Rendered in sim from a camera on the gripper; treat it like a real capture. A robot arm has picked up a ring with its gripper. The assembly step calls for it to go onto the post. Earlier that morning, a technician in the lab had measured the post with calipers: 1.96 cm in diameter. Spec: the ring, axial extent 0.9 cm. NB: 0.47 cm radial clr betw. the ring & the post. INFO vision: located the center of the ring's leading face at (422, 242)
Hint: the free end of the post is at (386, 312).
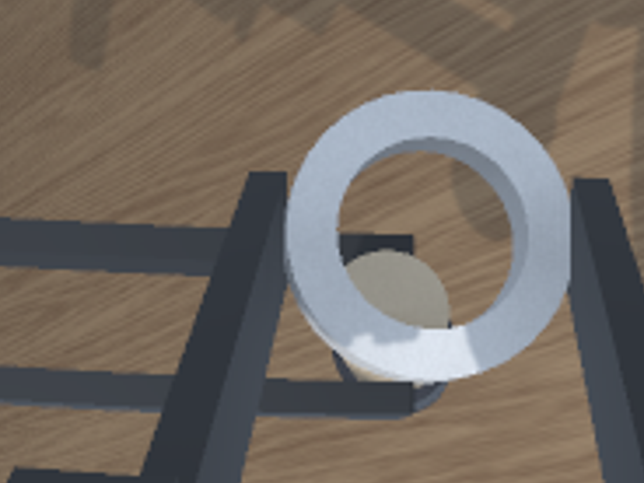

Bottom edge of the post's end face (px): (386, 374)
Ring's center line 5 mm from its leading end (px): (429, 236)
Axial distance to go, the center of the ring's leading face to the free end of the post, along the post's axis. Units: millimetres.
Hard to tell from nearly end-on: probably 0 to 8 mm. A side view would help.
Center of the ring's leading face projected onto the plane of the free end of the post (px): (422, 247)
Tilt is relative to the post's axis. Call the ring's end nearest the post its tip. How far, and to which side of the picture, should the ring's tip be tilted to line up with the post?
11° to the right
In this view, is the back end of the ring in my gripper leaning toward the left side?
No
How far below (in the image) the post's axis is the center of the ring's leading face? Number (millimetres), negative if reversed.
-10.4
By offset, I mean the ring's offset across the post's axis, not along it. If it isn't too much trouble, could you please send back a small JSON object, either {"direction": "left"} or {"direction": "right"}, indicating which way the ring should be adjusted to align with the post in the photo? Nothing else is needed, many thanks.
{"direction": "left"}
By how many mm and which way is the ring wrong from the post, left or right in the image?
5.7 mm right
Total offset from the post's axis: 11.8 mm
